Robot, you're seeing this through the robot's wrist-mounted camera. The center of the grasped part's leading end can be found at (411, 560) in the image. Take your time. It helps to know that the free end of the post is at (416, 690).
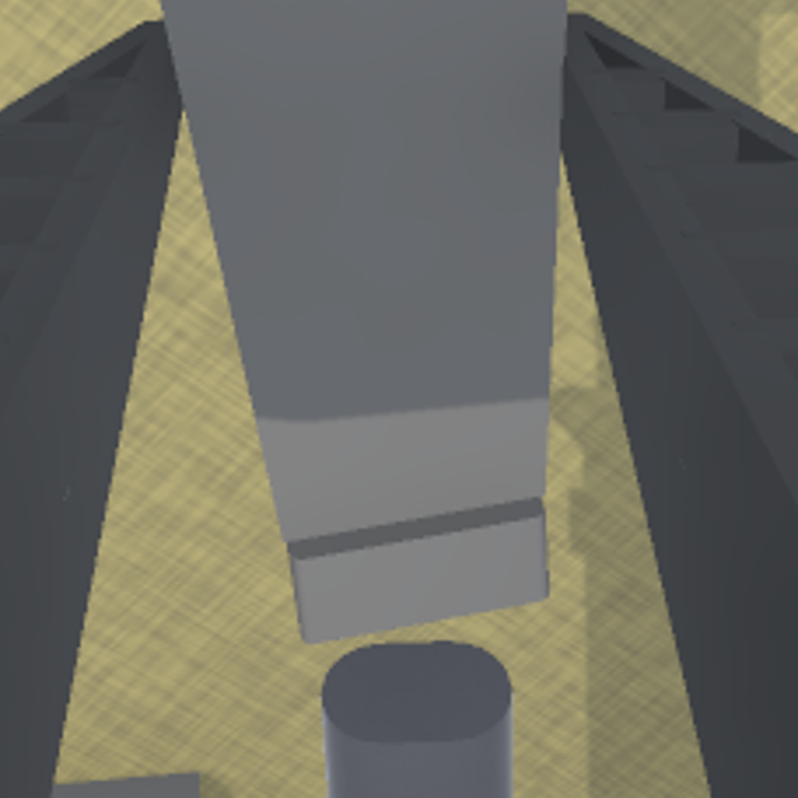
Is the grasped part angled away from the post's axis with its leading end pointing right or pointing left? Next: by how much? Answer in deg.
right, 3 degrees
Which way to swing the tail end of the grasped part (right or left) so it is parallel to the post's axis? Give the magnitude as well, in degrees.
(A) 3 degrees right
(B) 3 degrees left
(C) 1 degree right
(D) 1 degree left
A
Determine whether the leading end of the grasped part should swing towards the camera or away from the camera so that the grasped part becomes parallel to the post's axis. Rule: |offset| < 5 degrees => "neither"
neither
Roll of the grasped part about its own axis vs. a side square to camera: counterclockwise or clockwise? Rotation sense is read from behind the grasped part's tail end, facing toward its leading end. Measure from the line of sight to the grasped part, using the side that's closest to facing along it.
counterclockwise
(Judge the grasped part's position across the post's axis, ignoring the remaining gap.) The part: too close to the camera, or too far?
Too far
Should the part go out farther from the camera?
No
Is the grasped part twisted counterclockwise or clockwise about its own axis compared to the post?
counterclockwise
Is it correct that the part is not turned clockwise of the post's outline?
Yes
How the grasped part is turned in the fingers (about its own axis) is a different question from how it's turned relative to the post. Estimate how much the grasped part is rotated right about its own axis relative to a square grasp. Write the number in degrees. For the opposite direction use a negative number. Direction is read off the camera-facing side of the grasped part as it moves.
9
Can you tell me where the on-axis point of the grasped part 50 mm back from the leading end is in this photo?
(369, 115)
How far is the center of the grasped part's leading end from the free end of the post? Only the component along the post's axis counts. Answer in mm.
13.9 mm
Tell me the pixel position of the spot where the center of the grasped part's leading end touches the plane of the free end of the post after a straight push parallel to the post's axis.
(416, 668)
